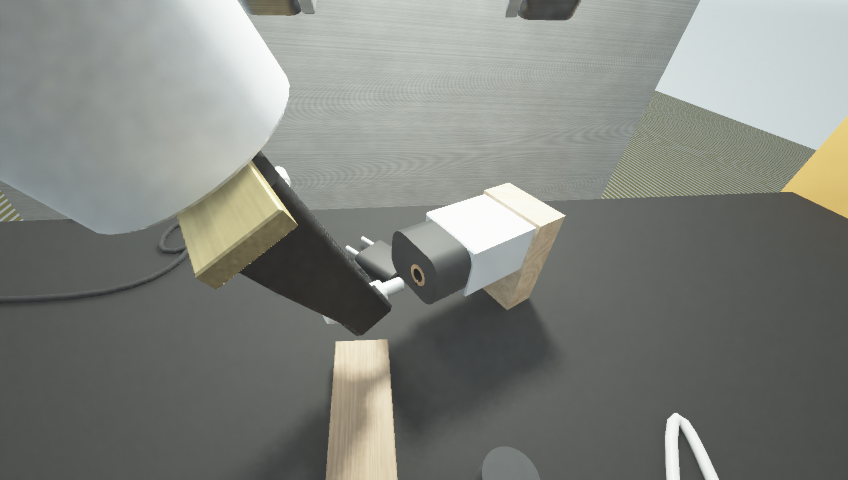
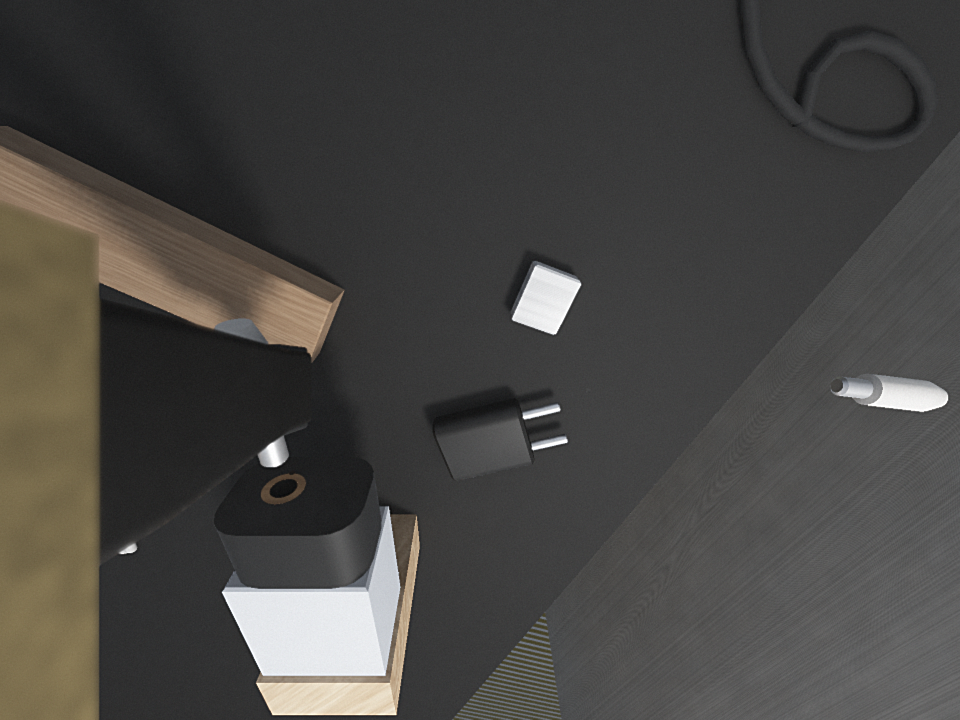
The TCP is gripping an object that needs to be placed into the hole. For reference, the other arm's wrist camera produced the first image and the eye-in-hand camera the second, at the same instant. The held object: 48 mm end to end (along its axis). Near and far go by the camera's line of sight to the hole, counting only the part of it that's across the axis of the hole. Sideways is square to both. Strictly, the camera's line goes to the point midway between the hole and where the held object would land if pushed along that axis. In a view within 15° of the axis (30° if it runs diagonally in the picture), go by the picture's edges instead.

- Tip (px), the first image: (402, 283)
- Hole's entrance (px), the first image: (417, 275)
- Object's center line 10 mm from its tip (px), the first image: (387, 289)
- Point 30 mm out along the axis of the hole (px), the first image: (374, 293)
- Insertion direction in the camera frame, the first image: [0.82, -0.31, 0.49]
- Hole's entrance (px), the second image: (283, 488)
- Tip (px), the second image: (275, 460)
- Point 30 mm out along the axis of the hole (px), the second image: (261, 415)
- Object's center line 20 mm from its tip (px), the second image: (260, 410)
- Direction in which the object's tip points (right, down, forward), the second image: [0.00, 0.88, 0.48]
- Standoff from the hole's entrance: 12 mm
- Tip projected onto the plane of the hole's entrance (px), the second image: (283, 486)
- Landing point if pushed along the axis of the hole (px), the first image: (417, 276)
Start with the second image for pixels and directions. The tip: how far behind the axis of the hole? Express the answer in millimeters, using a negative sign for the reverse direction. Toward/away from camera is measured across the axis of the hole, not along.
1
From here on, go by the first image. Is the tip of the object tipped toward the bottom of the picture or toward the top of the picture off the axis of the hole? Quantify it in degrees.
0.0°
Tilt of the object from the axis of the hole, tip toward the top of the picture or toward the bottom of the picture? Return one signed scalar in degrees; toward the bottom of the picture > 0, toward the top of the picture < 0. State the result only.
0.0
